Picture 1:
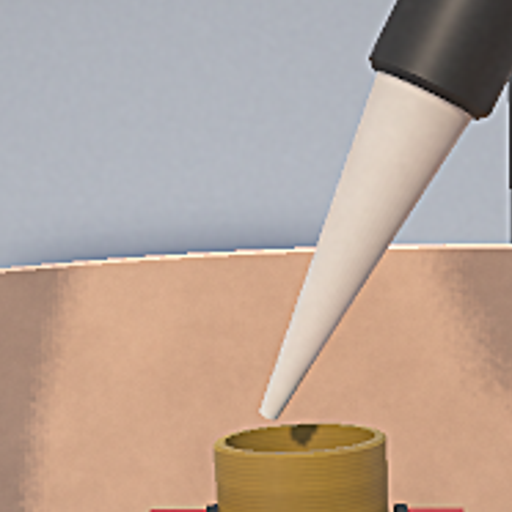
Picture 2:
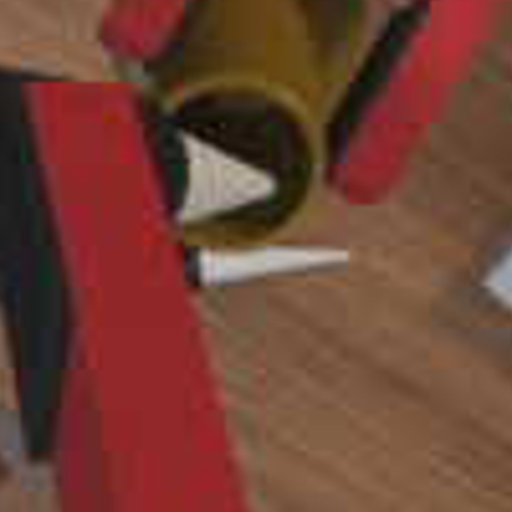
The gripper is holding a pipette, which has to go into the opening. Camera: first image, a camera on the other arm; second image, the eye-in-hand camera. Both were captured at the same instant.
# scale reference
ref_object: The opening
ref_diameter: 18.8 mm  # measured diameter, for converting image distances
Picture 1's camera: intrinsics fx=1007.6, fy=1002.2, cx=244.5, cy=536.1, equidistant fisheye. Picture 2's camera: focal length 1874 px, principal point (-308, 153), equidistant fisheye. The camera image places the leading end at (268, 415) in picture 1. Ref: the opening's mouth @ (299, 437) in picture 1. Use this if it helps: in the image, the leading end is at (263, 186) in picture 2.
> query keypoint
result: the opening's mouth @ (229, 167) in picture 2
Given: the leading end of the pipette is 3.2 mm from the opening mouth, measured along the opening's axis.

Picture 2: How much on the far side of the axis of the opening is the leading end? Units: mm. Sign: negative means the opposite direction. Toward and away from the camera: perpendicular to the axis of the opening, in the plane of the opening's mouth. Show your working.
Picture 2: leading end at (263, 186), opening at (229, 167)
Picture 1: leading end at (268, 415), opening at (299, 437)
Let g be the gap along the axis, d the offset away from picture 2's camera, and s the offset to the right in picture 2
s ≈ 3.9 mm
In picture 2 it looks 1.7 mm out along the axis: 0.37 g + 0.93 d - 0.02 s = 1.7
In picture 1 it looks 2.9 mm out along the axis: 0.98 g + 0.15 d - 0.09 s = 2.9
Solving: g = 3.2 mm, d = 0.6 mm
Answer: 0.6

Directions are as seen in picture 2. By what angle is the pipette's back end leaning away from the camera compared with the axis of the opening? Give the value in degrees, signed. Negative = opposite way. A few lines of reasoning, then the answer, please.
Leading end at (263, 186)
30 mm back along its center line: (166, 178)
If it were straight, that would be at (259, 306)
The difference has a component of 106.3 px toward the camera
At about 9.58 px/mm, that's 106.3 / 9.58 = 11.1 mm
Its back end leans asin(11.1 / 30) = 22° that way, so its leading end points away from the camera
Answer: -22
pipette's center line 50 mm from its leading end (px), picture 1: (451, 41)
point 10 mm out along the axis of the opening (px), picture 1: (295, 357)
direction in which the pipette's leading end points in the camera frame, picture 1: [-0.41, 0.82, 0.40]
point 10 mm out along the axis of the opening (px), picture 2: (227, 202)
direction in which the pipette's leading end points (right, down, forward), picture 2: [0.58, 0.04, 0.81]
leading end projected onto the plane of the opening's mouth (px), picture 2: (264, 175)
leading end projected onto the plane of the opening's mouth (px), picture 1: (269, 440)

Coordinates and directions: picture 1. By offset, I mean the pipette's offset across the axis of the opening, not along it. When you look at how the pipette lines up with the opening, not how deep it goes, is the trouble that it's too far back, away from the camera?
No
